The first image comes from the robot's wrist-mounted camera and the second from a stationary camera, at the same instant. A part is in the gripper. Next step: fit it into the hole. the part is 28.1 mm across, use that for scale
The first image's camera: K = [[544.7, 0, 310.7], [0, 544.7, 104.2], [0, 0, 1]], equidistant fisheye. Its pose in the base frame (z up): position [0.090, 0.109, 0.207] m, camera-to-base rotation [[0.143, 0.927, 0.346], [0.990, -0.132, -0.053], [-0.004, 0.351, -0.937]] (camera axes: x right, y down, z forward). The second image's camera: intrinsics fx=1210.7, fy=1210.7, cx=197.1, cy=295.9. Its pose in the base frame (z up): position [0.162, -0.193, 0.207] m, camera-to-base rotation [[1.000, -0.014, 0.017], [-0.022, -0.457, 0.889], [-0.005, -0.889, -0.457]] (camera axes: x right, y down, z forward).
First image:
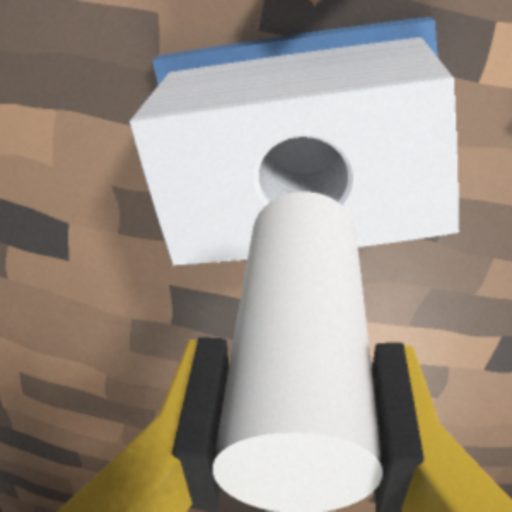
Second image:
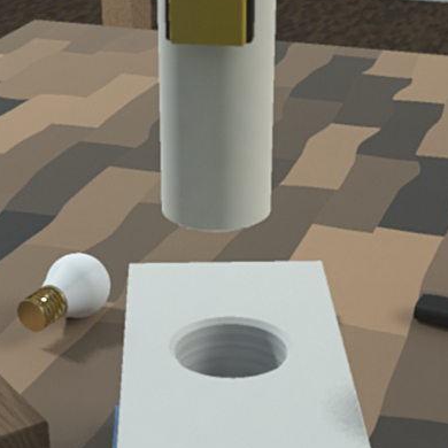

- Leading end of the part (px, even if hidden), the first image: (303, 234)
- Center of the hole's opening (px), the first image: (303, 180)
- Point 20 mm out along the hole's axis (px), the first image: (302, 210)
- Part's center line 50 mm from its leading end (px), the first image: (300, 372)
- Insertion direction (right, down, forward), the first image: [0.00, -0.35, 0.94]
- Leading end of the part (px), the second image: (216, 211)
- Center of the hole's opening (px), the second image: (230, 346)
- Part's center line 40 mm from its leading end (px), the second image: (216, 60)
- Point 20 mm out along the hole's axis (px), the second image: (231, 280)
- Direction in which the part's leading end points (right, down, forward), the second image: [0.00, 0.89, 0.46]
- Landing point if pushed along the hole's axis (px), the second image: (215, 343)
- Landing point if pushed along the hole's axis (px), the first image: (305, 169)
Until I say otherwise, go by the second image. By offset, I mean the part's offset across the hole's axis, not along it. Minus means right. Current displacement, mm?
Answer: 4.1 mm
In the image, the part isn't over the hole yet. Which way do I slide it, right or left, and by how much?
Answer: Right, 4.1 mm
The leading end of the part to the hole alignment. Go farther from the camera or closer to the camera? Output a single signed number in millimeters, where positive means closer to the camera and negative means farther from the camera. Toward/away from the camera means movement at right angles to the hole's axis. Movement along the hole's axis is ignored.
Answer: 1.3
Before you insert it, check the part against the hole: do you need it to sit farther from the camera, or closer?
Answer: Closer
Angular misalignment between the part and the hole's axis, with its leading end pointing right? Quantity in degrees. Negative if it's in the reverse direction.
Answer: 0
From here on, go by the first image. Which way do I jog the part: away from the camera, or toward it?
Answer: away
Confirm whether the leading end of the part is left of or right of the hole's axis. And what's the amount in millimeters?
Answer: Right, 0.7 mm
